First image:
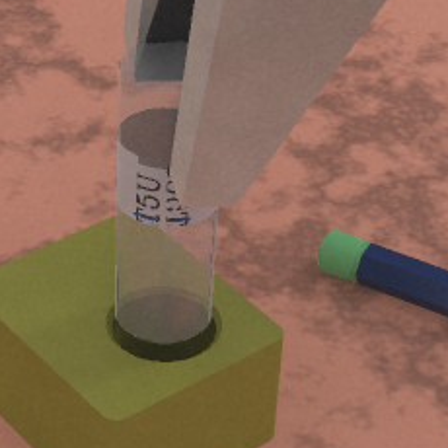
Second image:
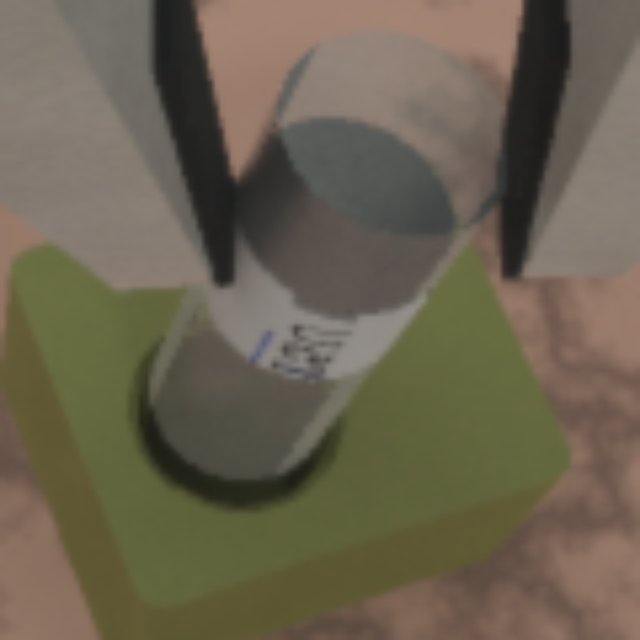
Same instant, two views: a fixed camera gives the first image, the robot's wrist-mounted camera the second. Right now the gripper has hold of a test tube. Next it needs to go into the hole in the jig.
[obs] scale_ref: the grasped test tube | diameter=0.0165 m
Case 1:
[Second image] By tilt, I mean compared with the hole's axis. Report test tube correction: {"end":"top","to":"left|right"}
{"end":"top","to":"left"}
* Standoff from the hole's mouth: 1.6 mm
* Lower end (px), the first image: (162, 317)
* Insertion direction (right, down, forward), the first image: [-0.04, 0.72, 0.69]
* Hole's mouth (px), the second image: (236, 411)

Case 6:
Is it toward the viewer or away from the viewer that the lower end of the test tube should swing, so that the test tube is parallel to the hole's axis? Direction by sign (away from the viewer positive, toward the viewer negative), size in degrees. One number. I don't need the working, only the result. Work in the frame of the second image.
0
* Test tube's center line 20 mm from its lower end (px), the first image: (166, 219)
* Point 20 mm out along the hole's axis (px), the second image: (277, 312)
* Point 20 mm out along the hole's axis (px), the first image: (167, 230)
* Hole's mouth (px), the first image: (164, 323)
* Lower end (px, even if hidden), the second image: (236, 400)
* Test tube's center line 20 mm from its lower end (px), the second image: (292, 305)
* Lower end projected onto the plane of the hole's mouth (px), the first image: (162, 324)
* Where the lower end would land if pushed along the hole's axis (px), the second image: (233, 407)
